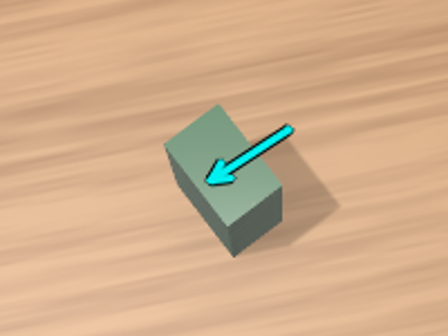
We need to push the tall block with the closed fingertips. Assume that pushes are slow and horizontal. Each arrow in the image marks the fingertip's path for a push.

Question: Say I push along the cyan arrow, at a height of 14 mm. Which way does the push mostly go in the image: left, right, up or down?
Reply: left

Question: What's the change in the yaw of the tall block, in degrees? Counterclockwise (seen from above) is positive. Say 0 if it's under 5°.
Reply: 39
